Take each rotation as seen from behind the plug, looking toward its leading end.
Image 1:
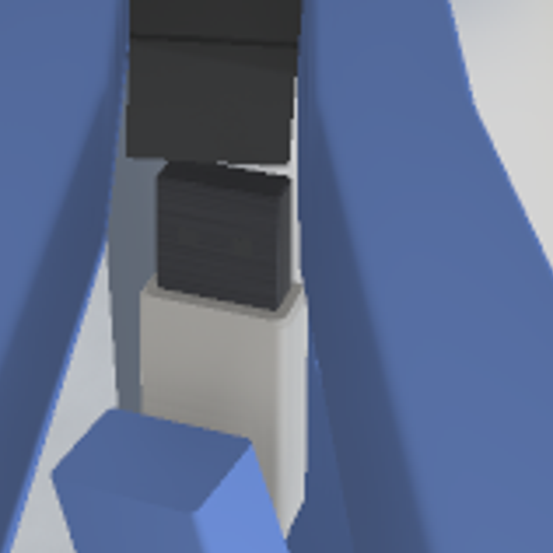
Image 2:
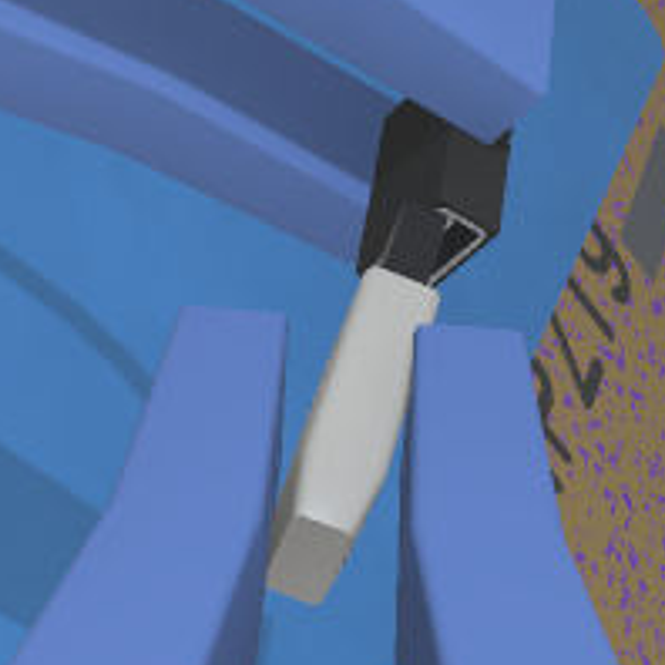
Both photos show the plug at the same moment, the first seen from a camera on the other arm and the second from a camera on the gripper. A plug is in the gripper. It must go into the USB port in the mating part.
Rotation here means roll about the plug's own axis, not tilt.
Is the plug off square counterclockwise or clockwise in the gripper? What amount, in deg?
14° clockwise
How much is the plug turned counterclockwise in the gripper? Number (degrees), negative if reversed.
-14
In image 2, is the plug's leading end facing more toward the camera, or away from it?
Away
